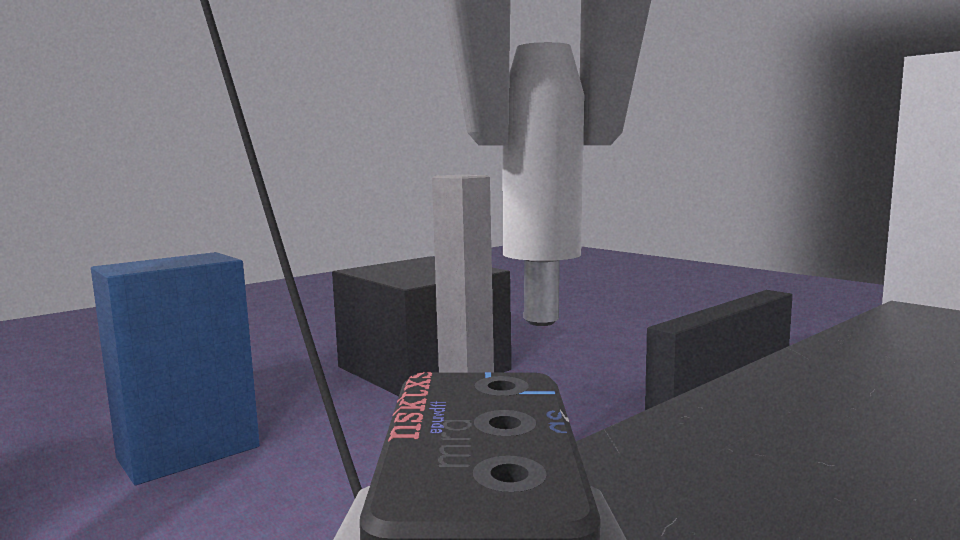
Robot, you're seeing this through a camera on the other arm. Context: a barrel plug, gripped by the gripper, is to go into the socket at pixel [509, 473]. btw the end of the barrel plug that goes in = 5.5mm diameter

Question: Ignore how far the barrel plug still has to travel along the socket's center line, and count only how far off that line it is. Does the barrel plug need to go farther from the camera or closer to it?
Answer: Closer to the camera, by 4.9 mm.

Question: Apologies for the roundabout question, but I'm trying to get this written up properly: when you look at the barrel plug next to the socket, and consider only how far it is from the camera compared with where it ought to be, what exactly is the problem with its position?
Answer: It's too far from the camera

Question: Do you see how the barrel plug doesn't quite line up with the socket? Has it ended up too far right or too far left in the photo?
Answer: It's ended up too far right.
